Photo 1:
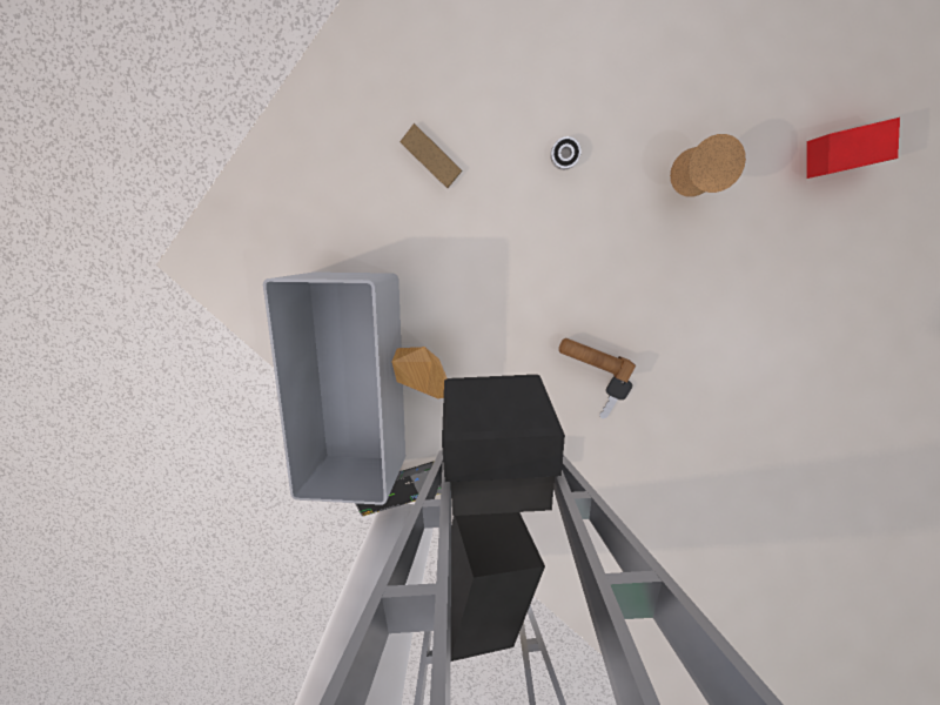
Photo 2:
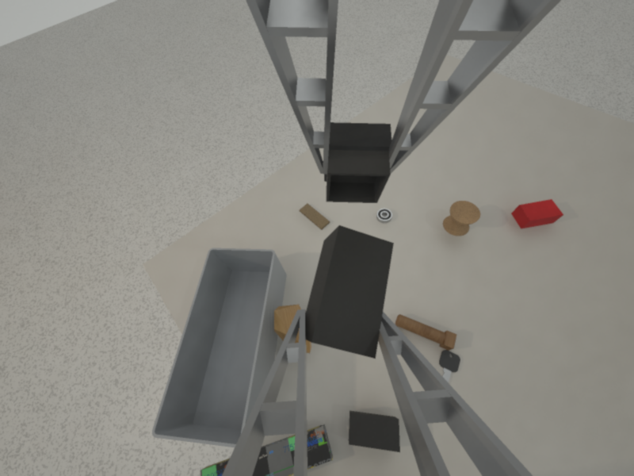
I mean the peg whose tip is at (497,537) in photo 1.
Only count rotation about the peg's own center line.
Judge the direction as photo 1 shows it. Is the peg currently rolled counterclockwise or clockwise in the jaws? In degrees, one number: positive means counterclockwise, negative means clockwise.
+13.8
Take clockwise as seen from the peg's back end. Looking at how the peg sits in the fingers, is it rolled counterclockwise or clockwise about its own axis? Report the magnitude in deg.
clockwise, 13.8 degrees
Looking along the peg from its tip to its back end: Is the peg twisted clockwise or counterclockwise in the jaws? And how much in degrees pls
counterclockwise, 13.8 degrees
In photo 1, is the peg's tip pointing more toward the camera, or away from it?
toward
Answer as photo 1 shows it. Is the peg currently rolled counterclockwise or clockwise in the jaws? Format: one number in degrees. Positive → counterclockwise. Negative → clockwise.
+13.8
